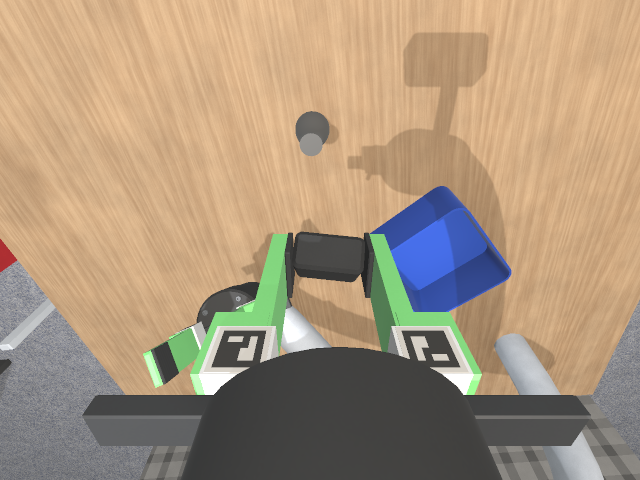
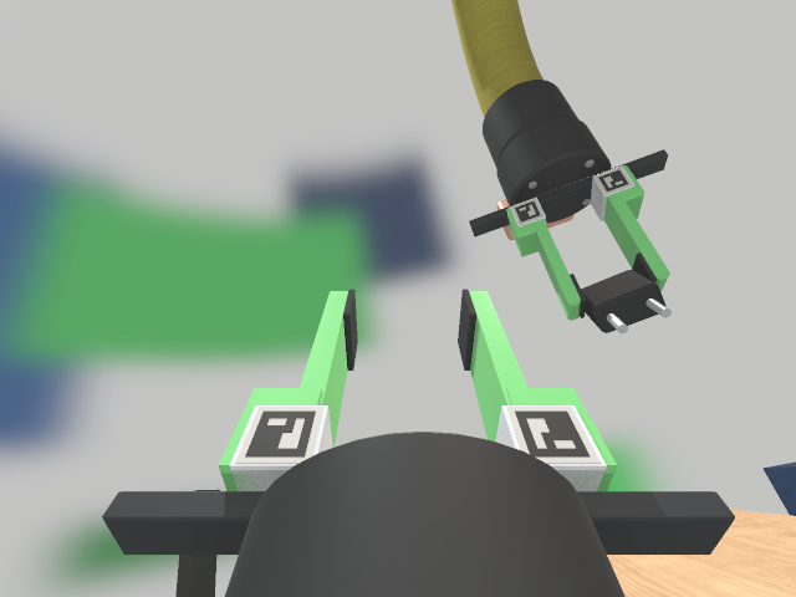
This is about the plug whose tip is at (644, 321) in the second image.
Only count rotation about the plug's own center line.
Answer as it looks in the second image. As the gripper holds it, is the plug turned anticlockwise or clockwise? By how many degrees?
anticlockwise, 6°
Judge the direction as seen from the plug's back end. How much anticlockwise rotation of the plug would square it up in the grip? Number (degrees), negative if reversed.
+6
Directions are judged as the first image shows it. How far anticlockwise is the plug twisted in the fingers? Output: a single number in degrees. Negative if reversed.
-6
